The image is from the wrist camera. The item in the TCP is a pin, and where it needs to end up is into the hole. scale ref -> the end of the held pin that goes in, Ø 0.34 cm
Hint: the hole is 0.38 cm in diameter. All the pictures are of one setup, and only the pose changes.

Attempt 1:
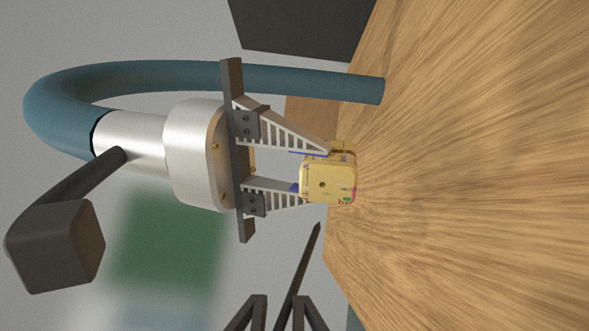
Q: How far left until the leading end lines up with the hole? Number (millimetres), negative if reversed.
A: 0.8

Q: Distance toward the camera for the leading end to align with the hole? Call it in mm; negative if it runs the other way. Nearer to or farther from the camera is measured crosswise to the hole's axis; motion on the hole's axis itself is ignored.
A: 3.3

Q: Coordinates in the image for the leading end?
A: (319, 221)

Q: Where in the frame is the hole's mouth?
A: (322, 184)

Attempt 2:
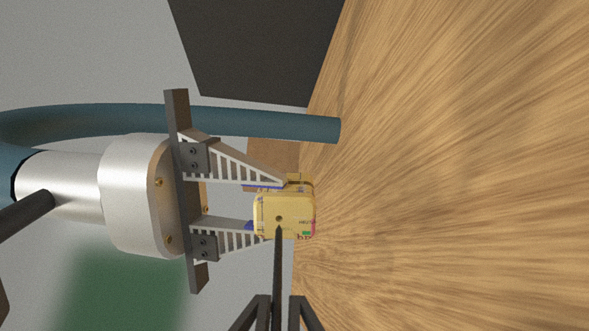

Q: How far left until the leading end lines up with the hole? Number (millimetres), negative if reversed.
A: 0.4

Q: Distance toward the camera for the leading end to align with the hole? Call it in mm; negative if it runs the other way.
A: -0.9

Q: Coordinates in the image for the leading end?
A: (279, 224)

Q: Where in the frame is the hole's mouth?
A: (279, 218)

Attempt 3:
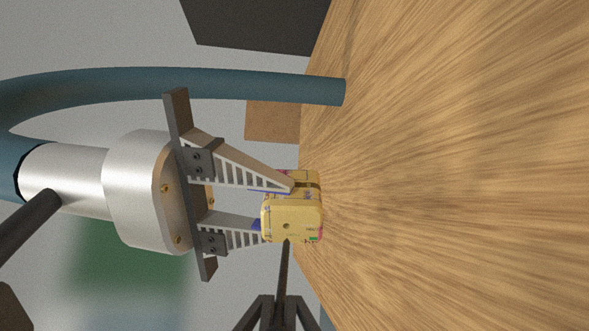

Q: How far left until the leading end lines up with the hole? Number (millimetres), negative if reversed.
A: 0.7

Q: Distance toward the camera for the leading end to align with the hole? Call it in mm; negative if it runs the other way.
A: 0.7

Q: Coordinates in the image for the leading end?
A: (287, 238)

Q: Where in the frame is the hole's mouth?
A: (286, 226)
